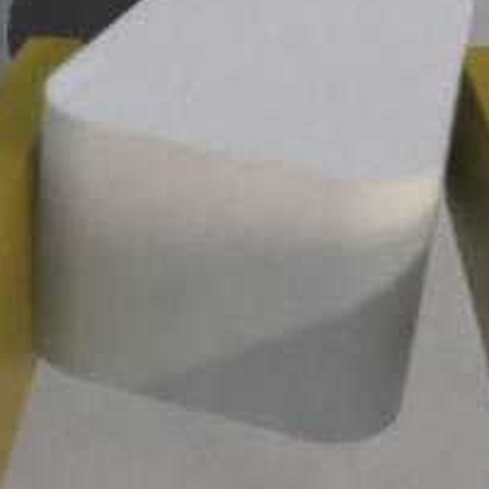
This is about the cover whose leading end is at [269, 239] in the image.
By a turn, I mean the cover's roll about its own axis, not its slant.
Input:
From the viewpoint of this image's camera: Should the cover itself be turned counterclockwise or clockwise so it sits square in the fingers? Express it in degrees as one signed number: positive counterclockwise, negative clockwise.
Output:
13.9
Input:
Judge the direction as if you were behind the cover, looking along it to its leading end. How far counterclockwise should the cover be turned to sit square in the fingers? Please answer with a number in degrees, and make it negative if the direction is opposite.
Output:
13.9
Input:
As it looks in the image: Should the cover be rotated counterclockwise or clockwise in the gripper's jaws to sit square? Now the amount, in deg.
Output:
counterclockwise, 13.9°
